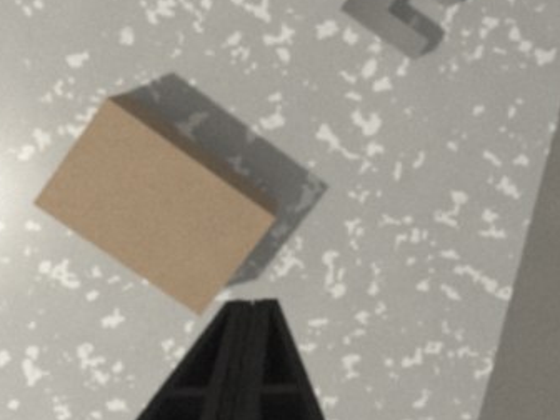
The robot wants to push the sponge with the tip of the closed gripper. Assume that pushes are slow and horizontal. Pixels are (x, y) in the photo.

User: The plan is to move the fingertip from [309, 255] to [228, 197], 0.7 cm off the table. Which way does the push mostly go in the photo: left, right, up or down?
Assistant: left

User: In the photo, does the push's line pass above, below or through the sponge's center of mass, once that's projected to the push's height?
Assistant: Above it

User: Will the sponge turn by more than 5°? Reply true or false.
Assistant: true
